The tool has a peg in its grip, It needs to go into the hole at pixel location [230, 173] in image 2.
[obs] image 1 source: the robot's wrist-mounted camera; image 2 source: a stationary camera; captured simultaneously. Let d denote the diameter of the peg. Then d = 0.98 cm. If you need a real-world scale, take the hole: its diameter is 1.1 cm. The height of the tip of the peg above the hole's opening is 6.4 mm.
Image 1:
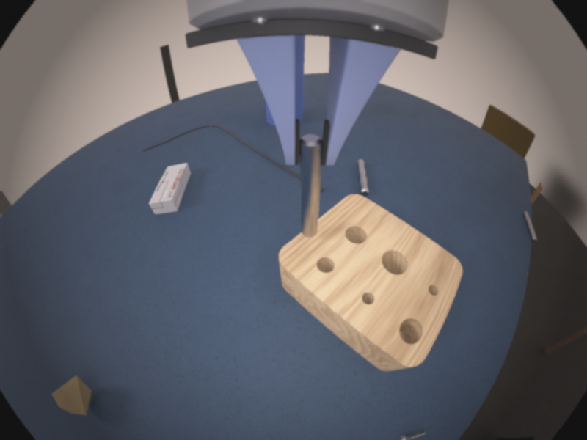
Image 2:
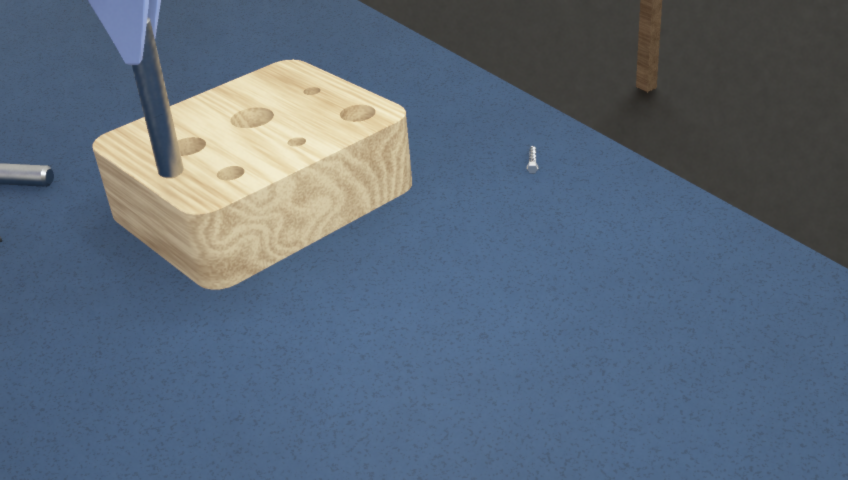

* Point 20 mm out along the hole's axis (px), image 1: x=330, y=245
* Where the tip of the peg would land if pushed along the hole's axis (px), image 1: x=308, y=238
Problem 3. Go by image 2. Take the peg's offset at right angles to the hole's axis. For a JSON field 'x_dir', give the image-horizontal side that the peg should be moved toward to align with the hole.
right
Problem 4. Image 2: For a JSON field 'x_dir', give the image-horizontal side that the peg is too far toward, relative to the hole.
left
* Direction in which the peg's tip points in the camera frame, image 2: [0.05, 0.80, 0.60]
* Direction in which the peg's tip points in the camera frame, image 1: [0.04, 0.65, 0.76]
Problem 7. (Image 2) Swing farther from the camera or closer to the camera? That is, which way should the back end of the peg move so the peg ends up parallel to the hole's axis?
Farther
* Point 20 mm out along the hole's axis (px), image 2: x=221, y=128
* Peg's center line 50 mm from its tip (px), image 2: x=144, y=55
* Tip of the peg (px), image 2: x=171, y=173
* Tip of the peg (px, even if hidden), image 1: x=309, y=232
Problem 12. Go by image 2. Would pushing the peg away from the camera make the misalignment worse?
No
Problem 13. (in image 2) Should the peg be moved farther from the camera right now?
Yes
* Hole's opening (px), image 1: x=325, y=264
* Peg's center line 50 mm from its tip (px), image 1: x=310, y=166
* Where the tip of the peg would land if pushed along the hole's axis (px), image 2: x=175, y=187
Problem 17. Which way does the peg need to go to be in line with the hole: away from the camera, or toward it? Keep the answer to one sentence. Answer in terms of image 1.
It needs to go toward the camera.
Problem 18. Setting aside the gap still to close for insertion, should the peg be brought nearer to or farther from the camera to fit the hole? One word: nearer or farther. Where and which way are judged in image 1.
nearer
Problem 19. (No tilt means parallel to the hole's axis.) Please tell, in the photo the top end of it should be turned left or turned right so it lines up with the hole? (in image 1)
right
